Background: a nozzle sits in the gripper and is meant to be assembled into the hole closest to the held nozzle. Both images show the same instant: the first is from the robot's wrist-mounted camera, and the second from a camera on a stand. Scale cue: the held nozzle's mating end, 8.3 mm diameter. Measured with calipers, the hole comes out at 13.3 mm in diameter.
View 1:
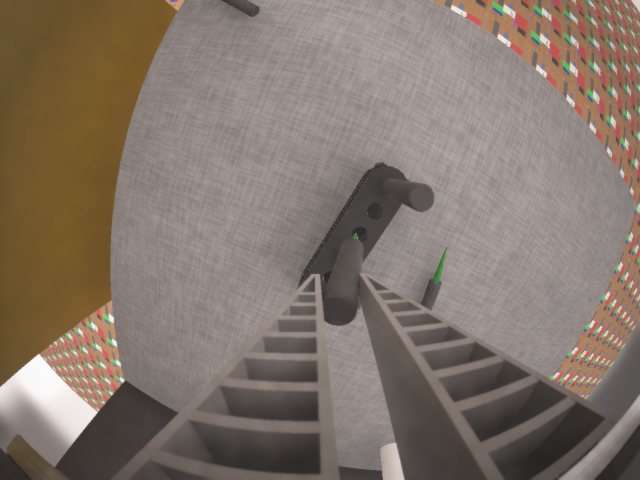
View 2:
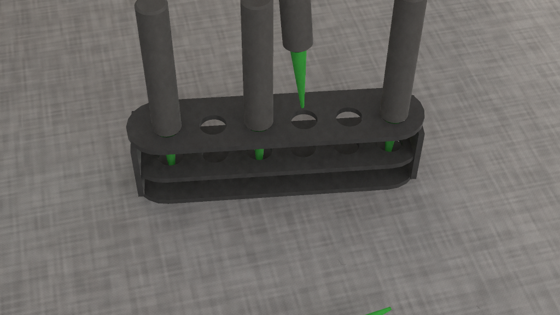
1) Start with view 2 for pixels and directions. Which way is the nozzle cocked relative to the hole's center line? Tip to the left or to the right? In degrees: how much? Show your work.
Tip at [302, 107]
50 mm back along its center line: [296, 21]
If it were straight, that would be at [305, 28]
The difference has a component of 9.3 px to the left
At about 2.21 px/mm, that's 9.3 / 2.21 = 4.2 mm
Its back end leans asin(4.2 / 50) = 5° that way, so its tip points to the right
Answer: right, 5°
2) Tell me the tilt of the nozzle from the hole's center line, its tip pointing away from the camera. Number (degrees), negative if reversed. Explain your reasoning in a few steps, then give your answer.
If it were straight, the nozzle would be seen about 45° from end-on
It's seen about 51° from end-on
Its back end leans 51 - 45 = 6° further from the camera, so its tip points nearer to the camera
Answer: -6
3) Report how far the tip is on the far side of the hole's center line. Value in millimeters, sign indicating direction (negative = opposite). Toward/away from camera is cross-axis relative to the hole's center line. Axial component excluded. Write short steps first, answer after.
View 2: tip at [302, 107], hole at [304, 119]
View 1: tip at [355, 234], hole at [359, 234]
Let g be the gap along the axis, d the offset away from view 2's camera, and s the offset to the right in view 2
s ≈ -1.0 mm
In view 2 it looks 6.1 mm out along the axis: 0.7 g + 0.71 d = 6.1
In view 1 it looks -1.7 mm out along the axis: 0.26 g - 0.83 d - 0.48 s = -1.7
Solving: g = 4.6 mm, d = 4.1 mm
Answer: 4.1
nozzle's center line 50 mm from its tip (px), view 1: [351, 254]
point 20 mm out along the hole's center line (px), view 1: [362, 241]
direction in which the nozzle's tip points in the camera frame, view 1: [0.19, -0.27, 0.94]
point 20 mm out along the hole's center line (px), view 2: [305, 90]
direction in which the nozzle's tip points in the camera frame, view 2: [0.07, 0.74, 0.67]
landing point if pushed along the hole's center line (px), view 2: [302, 113]
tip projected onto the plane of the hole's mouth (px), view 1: [355, 232]
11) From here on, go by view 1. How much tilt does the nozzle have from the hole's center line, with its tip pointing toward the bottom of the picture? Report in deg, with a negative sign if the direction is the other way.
0
